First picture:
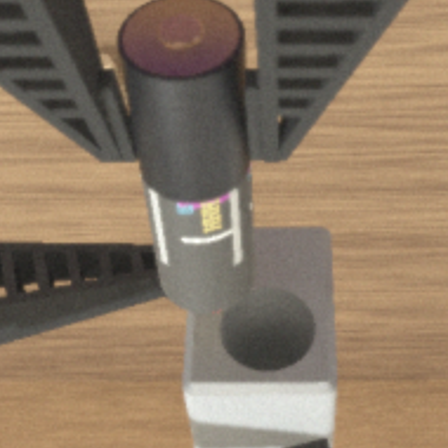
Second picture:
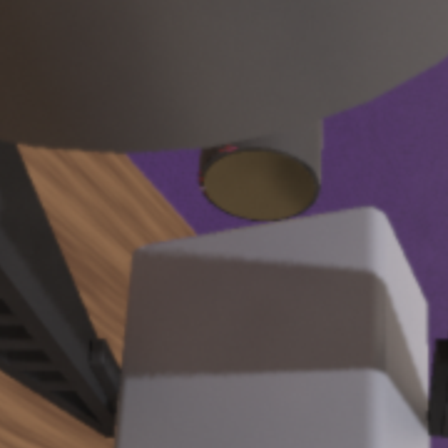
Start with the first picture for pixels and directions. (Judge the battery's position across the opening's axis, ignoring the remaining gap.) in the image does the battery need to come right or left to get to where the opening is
right

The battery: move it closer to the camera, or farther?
Closer
